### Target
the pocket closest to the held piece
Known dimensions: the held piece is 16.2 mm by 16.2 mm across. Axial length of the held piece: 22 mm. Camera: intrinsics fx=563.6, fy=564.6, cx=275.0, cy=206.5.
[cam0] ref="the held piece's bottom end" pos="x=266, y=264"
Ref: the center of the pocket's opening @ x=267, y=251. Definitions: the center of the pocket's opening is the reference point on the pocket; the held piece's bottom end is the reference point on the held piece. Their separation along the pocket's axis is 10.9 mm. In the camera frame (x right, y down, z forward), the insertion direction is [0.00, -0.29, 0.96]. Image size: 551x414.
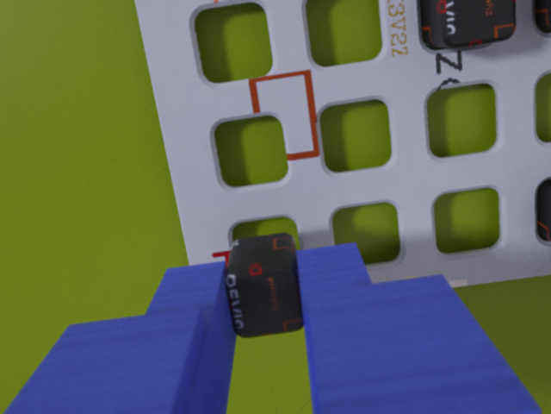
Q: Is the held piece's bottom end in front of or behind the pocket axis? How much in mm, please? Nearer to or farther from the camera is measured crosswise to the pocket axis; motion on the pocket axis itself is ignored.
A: In front, 1 mm
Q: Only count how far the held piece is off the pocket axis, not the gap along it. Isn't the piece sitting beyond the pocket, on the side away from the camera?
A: No
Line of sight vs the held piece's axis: 23°
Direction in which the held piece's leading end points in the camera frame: [-0.01, -0.29, 0.96]
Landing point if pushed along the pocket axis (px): x=266, y=248
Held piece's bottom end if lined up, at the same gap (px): x=266, y=267
